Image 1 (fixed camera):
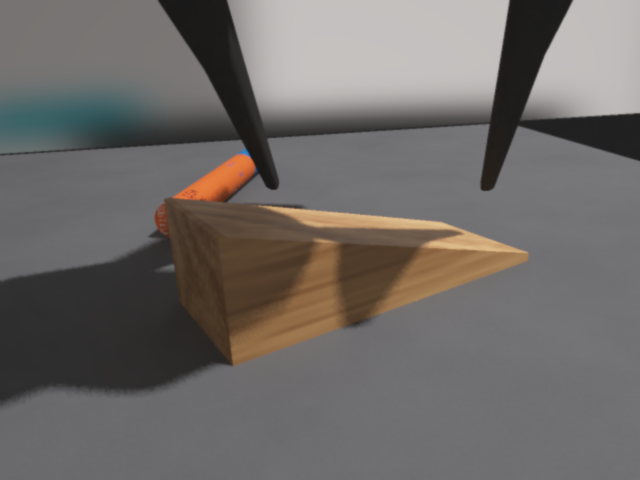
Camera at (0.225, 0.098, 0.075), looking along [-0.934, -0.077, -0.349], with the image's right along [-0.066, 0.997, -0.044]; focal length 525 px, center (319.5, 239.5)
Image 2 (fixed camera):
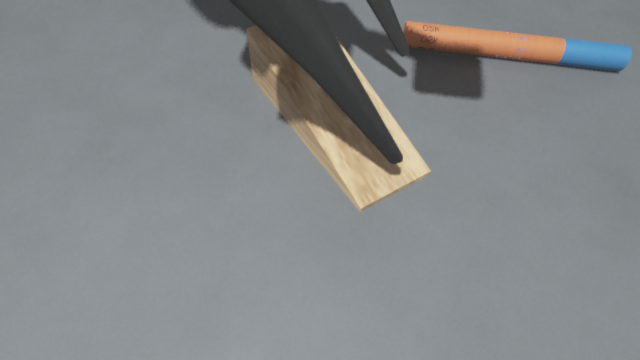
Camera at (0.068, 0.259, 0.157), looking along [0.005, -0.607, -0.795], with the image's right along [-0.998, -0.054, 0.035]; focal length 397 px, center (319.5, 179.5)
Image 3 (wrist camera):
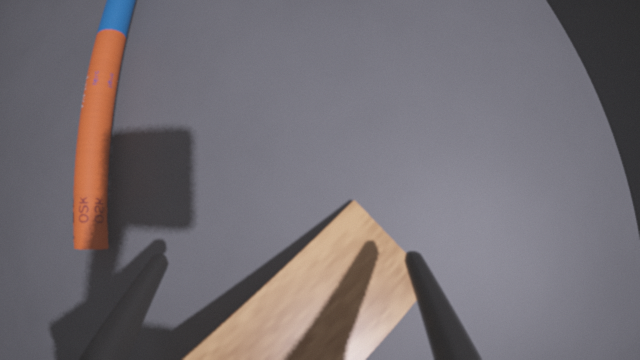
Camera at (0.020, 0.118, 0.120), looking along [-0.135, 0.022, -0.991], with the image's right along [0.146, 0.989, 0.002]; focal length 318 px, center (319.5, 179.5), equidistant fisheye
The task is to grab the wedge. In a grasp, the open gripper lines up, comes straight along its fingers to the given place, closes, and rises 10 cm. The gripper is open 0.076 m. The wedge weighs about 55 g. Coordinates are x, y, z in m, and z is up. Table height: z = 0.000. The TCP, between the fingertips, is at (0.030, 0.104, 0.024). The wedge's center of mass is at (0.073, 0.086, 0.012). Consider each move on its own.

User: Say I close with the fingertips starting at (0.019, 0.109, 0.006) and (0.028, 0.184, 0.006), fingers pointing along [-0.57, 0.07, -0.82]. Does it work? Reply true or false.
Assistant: false

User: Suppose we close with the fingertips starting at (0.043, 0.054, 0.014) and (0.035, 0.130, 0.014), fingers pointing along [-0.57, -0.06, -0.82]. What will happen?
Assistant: It slips out as the fingers close.

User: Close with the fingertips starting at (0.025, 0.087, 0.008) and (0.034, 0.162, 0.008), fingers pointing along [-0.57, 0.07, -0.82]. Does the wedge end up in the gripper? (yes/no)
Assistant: no

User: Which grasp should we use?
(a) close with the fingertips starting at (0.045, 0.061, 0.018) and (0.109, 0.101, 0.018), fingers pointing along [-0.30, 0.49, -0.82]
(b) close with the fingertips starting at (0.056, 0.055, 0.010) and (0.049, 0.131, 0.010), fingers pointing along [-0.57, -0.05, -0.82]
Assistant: (a)

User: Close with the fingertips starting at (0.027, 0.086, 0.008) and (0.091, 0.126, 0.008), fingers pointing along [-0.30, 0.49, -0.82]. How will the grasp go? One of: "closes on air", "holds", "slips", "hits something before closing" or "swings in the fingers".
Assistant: holds

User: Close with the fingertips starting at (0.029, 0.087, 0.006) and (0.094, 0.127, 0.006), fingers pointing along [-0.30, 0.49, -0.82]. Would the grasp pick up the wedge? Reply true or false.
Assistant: true

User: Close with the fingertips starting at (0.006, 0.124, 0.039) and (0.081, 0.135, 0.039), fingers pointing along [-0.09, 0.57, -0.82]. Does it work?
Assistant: No.

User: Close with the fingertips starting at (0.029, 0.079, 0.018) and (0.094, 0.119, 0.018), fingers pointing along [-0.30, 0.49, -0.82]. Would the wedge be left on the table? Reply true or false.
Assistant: false

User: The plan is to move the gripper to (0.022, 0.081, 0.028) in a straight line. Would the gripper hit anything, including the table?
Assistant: No.

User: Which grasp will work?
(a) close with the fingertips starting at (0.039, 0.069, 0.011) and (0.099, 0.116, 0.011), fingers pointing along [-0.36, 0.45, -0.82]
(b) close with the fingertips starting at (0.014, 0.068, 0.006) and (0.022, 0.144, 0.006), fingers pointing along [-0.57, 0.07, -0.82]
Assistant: (a)
